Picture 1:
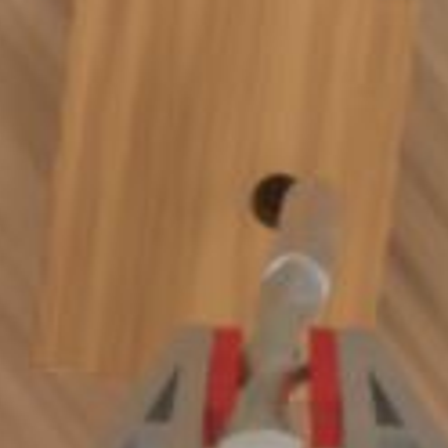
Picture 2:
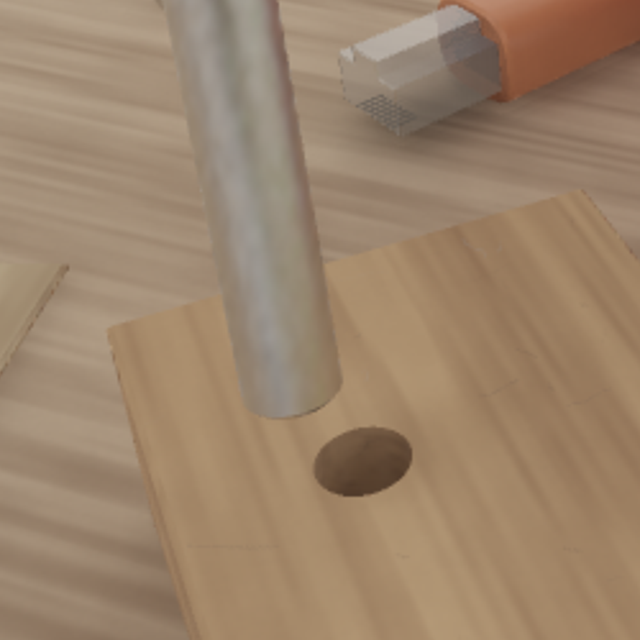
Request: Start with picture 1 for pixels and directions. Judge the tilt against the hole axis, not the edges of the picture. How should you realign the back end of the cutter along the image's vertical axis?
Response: Tilt it up
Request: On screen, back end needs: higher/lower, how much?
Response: Higher, 10°
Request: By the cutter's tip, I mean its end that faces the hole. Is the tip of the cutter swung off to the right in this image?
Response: Yes.
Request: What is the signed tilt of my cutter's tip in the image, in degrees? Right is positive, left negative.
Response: 2°
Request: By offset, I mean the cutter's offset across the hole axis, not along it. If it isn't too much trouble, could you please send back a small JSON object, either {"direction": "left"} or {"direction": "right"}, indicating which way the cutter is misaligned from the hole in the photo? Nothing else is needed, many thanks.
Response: {"direction": "right"}
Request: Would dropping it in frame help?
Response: Yes
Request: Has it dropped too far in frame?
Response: No
